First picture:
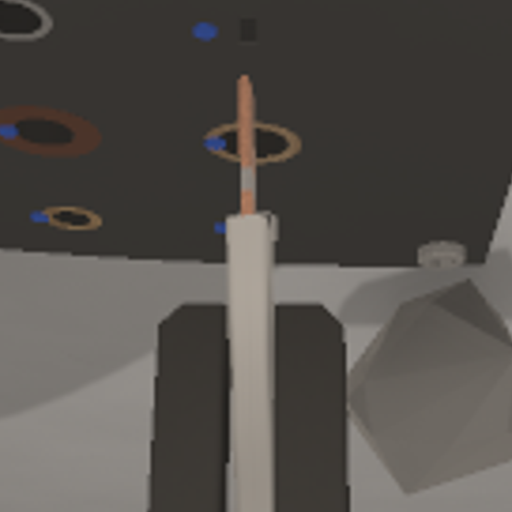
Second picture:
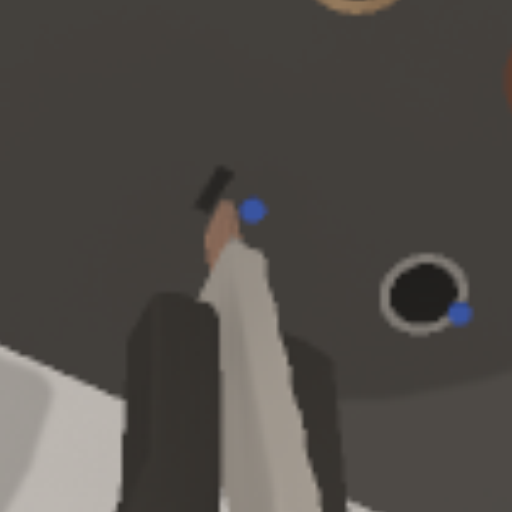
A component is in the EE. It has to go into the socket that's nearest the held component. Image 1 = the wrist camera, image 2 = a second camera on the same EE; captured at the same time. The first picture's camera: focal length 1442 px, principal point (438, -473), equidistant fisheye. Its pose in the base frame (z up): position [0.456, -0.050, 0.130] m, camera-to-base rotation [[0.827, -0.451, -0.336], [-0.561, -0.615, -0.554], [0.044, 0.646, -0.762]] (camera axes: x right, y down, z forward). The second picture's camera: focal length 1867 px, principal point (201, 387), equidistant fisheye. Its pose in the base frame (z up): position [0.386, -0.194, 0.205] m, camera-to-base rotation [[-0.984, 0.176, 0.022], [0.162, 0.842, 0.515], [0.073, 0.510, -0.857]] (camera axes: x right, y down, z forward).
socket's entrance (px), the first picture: (248, 30)
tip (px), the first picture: (246, 81)
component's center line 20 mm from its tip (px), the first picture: (251, 314)
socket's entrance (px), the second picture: (213, 190)
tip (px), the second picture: (218, 216)
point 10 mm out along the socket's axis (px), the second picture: (224, 245)
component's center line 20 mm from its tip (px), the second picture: (238, 324)
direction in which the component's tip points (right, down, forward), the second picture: [-0.06, -0.45, 0.89]
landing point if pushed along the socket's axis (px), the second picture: (213, 190)
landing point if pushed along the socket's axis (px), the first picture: (248, 30)
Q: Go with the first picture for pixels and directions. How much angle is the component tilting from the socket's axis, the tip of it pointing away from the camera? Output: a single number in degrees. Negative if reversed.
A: -3
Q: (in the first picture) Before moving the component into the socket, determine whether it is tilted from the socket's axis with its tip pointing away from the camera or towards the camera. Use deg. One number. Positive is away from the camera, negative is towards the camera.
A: -3
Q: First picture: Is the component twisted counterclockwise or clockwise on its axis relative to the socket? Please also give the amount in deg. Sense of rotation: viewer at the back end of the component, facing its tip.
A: 5° counterclockwise
